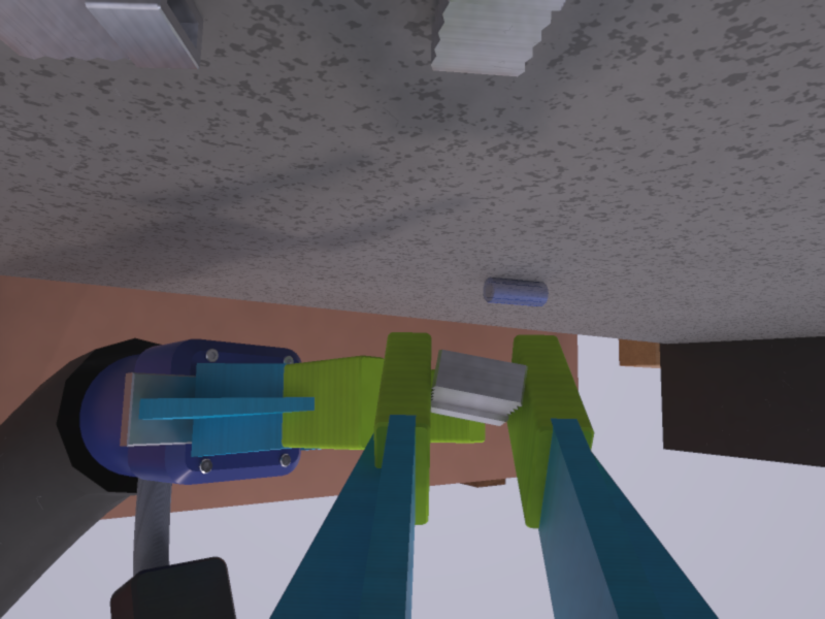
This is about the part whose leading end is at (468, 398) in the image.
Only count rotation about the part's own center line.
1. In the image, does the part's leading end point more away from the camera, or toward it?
away
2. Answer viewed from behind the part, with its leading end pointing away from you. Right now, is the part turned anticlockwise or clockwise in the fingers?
clockwise
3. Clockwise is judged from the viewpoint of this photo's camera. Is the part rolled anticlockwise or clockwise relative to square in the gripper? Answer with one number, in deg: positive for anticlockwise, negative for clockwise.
-9.9
